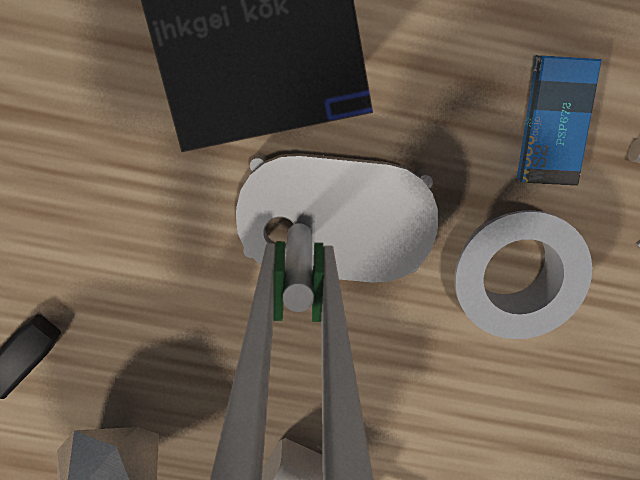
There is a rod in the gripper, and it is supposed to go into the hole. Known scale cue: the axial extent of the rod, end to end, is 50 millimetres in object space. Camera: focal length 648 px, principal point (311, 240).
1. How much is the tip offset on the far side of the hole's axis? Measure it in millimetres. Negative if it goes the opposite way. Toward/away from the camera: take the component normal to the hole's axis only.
-0.9

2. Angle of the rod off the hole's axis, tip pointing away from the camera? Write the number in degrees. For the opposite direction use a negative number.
-1
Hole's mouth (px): (280, 232)
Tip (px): (299, 234)
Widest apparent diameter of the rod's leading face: 24 px
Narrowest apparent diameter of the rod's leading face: 23 px
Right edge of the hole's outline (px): (296, 234)
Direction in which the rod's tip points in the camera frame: [-0.01, -0.33, 0.94]
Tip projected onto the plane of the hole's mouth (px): (299, 231)
